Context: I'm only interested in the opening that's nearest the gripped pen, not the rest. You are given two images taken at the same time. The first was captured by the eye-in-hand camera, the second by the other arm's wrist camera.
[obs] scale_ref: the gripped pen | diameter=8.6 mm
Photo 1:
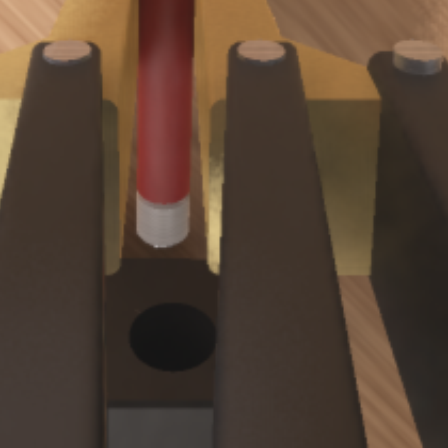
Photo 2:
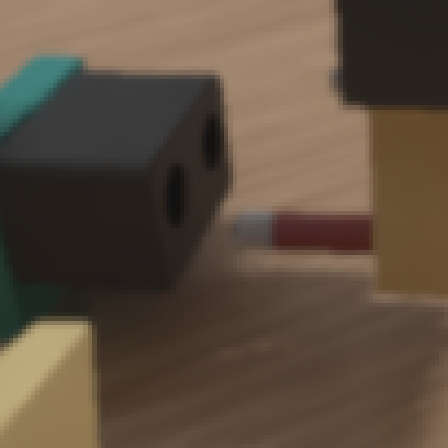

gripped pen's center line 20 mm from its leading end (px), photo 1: (164, 125)
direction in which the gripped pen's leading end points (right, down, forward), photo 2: [-0.98, -0.03, 0.18]
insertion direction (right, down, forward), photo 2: [-0.99, -0.05, 0.16]
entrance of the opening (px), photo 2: (176, 195)
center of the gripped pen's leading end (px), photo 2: (237, 230)
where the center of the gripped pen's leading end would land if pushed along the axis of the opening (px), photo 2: (184, 228)

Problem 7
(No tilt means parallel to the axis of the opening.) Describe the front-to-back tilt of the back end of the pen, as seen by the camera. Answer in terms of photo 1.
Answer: Leaning toward the camera
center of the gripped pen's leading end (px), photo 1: (162, 233)
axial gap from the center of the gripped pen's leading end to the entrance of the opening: 11.8 mm
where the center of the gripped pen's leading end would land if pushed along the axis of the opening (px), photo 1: (162, 294)
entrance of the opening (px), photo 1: (173, 335)

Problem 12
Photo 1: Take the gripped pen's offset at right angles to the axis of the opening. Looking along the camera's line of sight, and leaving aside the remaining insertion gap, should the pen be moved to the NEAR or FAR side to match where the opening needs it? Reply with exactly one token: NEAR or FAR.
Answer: NEAR
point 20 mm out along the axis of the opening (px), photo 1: (173, 224)
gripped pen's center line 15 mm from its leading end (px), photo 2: (306, 232)
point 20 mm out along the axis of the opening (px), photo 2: (269, 199)
